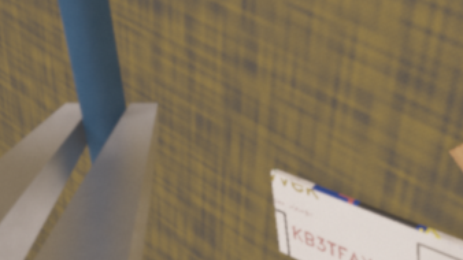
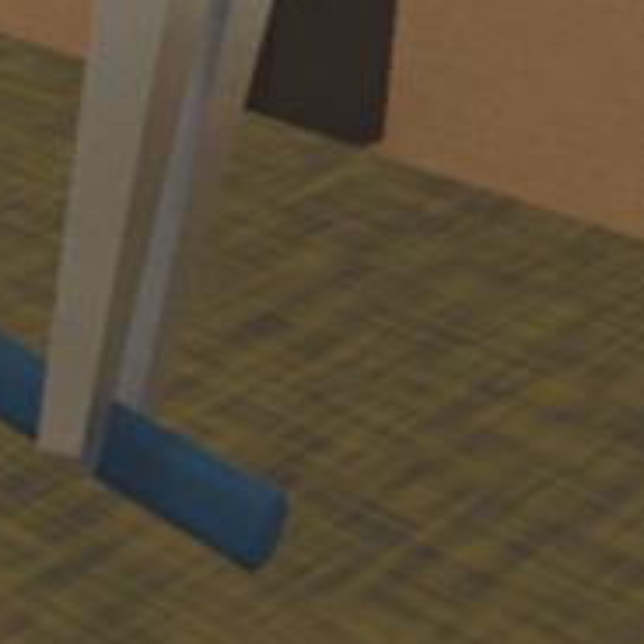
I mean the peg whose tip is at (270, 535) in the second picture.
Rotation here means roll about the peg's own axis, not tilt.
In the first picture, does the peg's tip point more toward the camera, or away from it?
Away
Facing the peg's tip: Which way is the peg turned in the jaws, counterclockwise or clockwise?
Counterclockwise
